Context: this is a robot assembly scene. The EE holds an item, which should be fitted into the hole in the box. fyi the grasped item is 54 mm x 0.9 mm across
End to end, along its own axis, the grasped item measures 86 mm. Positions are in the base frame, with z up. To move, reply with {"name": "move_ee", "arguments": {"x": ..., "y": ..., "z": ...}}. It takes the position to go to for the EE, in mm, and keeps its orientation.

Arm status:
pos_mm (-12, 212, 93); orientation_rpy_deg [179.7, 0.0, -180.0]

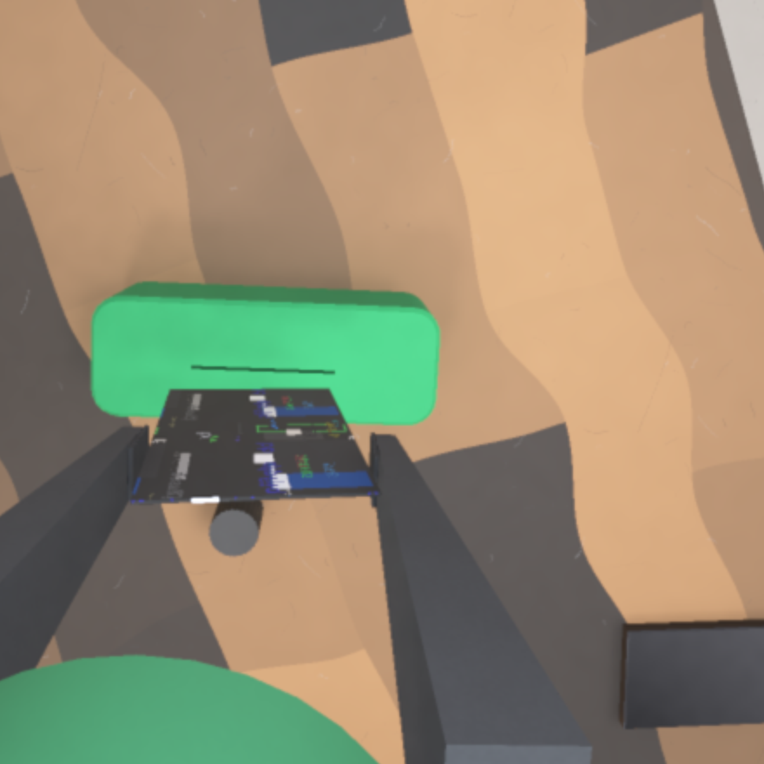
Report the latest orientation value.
[179.7, 0.0, -180.0]
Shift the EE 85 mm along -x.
{"name": "move_ee", "arguments": {"x": -97, "y": 212, "z": 93}}
